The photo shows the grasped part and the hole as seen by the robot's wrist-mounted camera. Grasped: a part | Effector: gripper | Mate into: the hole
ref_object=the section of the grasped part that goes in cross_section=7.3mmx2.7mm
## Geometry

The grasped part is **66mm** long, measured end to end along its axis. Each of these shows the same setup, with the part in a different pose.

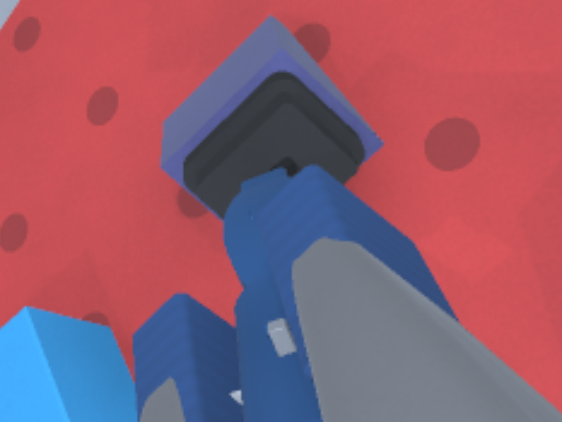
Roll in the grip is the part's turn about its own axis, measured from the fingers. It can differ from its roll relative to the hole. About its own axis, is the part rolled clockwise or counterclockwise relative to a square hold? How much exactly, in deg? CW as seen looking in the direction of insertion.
25.4° clockwise
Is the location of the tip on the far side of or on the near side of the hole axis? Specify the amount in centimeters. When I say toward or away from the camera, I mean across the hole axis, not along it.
0.12 cm to the near side

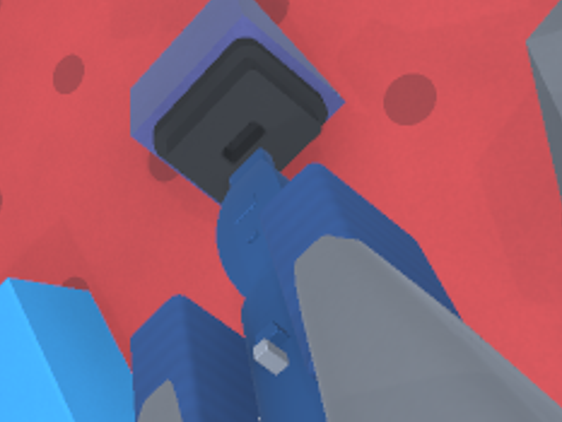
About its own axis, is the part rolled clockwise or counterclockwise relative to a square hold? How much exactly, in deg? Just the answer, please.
0.0°
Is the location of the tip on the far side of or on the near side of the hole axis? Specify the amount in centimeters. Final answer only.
0.01 cm to the near side

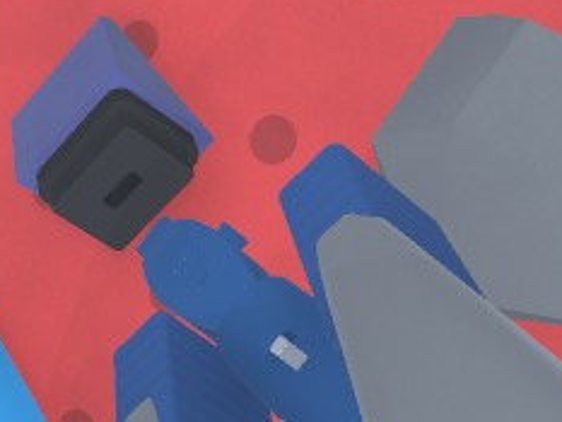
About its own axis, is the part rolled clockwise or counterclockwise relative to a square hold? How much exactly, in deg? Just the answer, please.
2.3° clockwise
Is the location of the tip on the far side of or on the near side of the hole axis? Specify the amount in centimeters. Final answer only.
0.16 cm to the near side

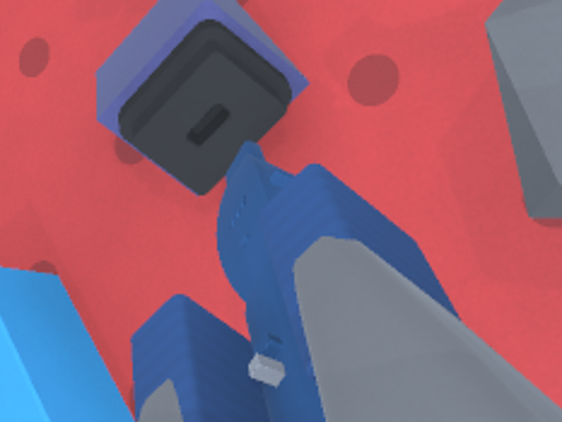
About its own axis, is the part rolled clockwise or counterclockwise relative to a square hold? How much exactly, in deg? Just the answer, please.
15.0° counterclockwise
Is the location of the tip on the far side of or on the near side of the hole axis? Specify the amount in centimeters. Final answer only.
0.26 cm to the far side

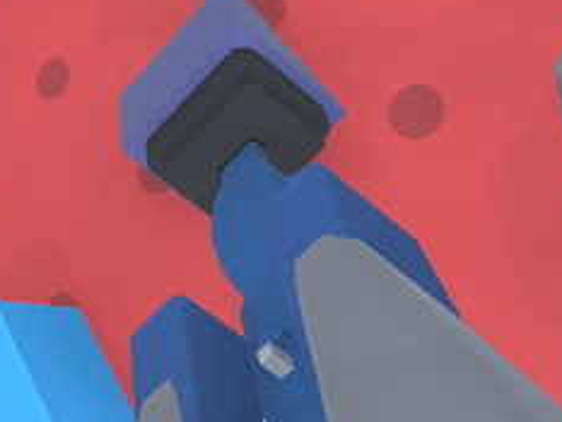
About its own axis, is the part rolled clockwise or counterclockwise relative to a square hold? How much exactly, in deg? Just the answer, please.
0.0°
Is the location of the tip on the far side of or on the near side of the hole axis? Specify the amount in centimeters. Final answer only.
0.00 cm

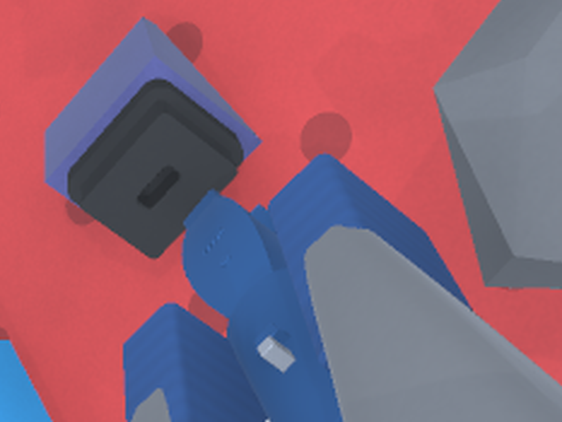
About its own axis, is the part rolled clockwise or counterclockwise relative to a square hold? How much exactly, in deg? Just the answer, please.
0.1° counterclockwise
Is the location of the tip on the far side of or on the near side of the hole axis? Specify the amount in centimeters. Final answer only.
0.43 cm to the far side

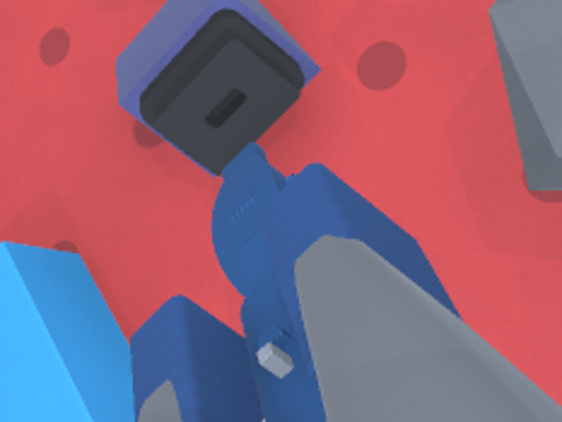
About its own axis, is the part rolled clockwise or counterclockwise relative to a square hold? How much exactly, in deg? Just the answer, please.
0.0°
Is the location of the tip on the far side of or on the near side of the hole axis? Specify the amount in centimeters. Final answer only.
0.00 cm

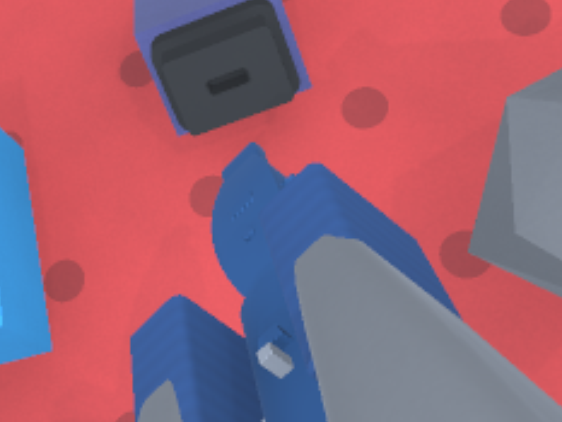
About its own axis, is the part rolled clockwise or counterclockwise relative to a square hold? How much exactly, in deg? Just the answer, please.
0.0°
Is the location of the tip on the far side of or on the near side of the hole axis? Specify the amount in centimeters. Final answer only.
0.23 cm to the near side
